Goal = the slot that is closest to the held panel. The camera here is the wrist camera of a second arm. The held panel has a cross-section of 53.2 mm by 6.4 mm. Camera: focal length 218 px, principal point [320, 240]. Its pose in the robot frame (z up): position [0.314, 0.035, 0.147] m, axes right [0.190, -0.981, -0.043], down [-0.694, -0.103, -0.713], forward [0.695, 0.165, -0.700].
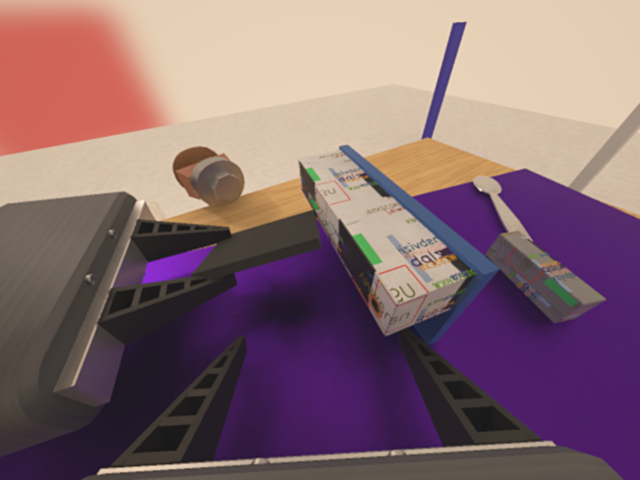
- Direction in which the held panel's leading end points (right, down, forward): [0.96, -0.28, -0.05]
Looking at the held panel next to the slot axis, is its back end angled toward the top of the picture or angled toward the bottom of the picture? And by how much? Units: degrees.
Down, 2 degrees
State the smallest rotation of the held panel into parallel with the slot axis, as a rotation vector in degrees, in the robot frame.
[10, 6, 11]
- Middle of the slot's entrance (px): [320, 214]
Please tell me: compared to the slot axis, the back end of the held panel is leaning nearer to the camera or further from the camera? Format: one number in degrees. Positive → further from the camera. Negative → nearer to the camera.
15
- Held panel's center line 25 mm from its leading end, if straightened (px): [279, 235]
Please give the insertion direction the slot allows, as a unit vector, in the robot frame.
[0.51, -0.86, 0.00]
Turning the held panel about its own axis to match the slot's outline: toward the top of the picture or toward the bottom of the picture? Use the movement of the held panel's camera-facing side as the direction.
Down
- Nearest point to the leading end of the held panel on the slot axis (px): [310, 216]
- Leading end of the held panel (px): [317, 225]
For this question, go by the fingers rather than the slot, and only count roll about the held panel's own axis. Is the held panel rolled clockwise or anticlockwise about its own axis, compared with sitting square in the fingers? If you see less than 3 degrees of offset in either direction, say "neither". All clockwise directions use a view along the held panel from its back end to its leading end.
Anticlockwise
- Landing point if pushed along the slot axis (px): [327, 222]
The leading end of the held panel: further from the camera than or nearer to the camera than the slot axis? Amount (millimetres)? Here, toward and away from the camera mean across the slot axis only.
Unclear from this view: somewhere between 21 mm nearer and 8 mm nearer. A closer look or another angle would help.
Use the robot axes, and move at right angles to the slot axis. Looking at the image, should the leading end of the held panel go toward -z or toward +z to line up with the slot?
-z
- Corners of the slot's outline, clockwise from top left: [307, 190], [335, 234], [335, 244], [308, 199]
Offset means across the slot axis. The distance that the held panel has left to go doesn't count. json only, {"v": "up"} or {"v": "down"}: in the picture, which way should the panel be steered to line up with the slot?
{"v": "up"}
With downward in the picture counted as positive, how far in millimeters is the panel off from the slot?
+7 mm
